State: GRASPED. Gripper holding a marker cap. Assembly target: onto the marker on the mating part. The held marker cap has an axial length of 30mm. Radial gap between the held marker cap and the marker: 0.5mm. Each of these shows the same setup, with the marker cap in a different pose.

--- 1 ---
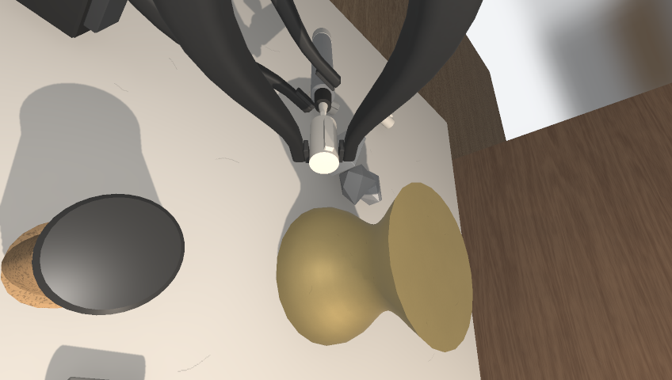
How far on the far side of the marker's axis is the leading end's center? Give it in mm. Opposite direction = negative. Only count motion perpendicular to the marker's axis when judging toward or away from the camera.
0.0
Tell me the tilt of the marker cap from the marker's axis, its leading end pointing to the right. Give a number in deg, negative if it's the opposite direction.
0
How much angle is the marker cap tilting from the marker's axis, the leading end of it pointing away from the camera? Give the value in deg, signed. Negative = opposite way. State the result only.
0
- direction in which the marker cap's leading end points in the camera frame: [-0.04, -0.75, 0.65]

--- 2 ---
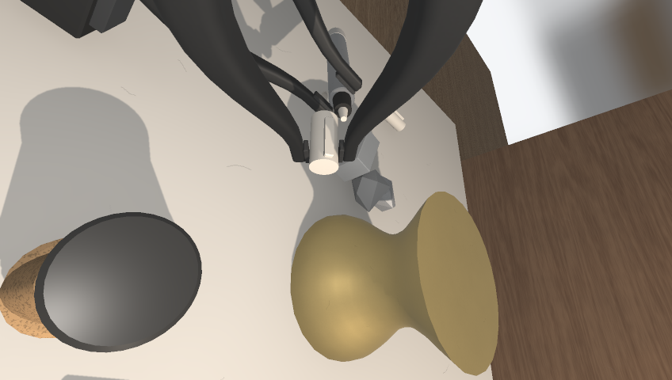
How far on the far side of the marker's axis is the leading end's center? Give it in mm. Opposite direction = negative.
-1.9
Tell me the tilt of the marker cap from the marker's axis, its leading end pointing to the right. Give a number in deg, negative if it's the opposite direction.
3
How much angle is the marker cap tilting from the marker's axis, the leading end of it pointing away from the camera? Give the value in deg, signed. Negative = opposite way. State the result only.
-14
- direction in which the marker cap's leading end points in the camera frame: [-0.01, -0.89, 0.46]

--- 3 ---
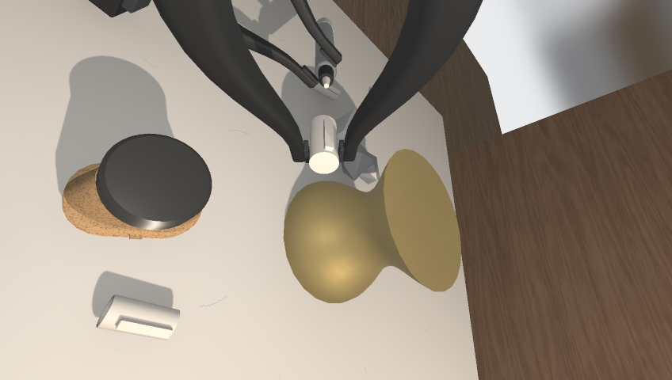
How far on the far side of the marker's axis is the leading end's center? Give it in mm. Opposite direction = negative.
-0.2
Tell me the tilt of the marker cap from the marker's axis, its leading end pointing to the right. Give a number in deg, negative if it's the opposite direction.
0
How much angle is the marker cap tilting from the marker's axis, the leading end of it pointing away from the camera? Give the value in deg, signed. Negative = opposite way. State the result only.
-1
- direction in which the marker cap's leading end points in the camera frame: [-0.04, -0.75, 0.65]

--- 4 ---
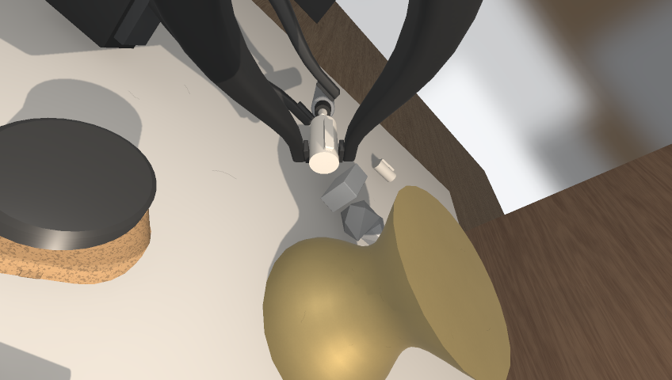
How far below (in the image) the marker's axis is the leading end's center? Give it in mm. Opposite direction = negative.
1.7
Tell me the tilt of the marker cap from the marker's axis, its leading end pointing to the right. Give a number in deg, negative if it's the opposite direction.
-1
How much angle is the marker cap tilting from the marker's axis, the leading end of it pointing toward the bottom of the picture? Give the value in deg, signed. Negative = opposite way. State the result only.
-20
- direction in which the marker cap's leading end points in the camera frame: [-0.04, -0.75, 0.65]

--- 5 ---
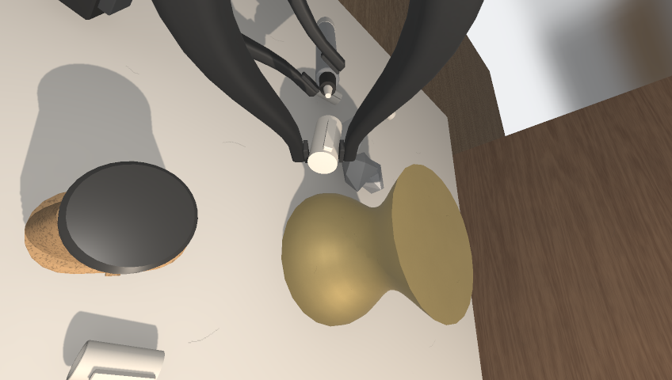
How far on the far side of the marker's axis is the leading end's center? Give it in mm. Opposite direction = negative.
4.4
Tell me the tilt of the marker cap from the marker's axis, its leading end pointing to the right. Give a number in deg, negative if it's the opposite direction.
8
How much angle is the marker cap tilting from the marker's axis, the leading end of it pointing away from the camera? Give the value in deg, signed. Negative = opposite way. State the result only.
1
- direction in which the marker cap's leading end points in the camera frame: [0.09, -0.75, 0.66]

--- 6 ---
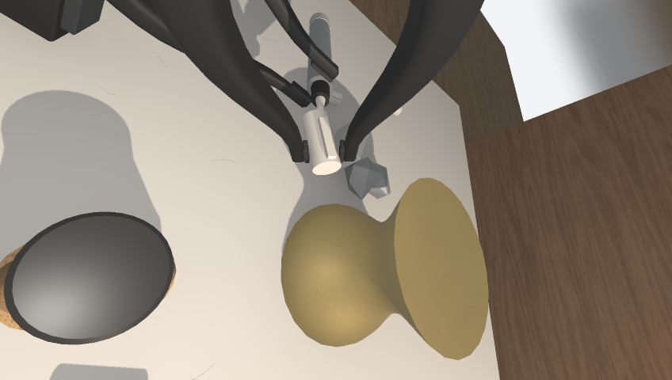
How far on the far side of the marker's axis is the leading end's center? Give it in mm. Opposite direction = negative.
1.3
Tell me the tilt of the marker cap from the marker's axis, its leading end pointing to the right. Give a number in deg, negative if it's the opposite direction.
-11
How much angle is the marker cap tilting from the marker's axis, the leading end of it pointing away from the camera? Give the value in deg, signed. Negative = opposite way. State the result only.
-17
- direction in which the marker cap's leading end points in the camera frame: [-0.21, -0.91, 0.35]

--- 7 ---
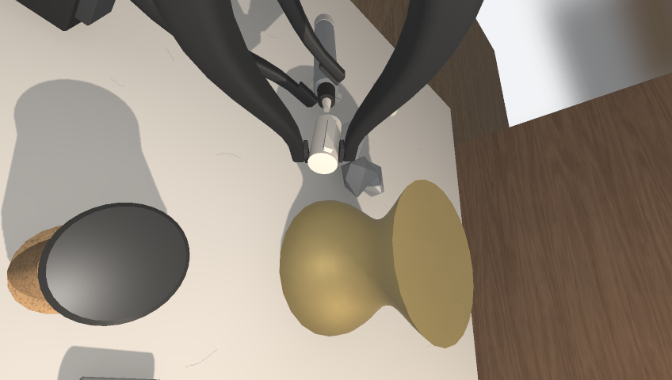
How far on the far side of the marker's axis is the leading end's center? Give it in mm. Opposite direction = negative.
2.7
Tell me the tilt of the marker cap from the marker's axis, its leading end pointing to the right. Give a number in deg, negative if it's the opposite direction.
7
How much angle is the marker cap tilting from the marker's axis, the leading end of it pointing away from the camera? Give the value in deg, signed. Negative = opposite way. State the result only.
2
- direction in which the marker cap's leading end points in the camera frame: [0.08, -0.77, 0.63]

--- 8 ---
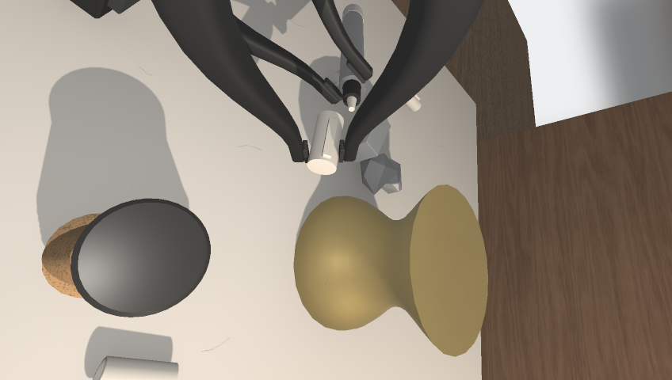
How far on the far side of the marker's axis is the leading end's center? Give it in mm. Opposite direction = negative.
0.4
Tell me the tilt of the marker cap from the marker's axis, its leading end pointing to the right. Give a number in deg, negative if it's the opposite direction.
5
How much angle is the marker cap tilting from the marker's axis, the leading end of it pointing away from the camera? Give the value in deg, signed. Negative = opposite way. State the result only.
-8
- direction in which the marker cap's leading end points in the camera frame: [0.14, -0.88, 0.45]
